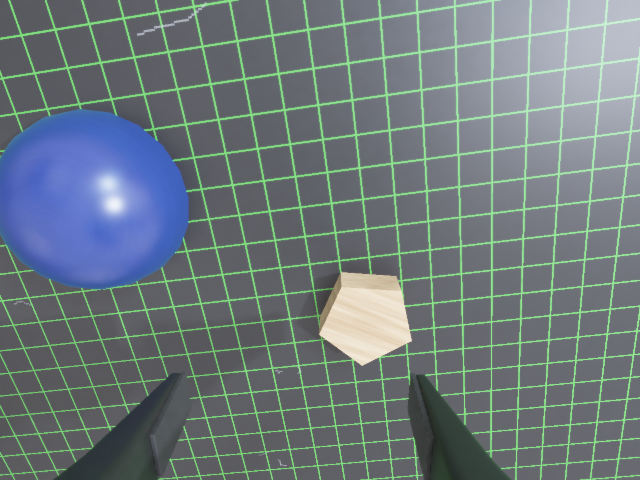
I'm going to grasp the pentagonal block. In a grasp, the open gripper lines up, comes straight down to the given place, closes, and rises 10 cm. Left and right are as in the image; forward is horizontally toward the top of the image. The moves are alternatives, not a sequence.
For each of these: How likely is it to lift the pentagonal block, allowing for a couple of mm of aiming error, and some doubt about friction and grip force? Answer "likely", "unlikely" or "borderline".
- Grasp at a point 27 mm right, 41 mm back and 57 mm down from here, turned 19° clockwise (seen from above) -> unlikely
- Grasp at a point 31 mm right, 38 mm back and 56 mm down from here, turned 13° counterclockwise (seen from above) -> unlikely
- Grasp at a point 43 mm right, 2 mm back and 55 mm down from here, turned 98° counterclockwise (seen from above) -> likely
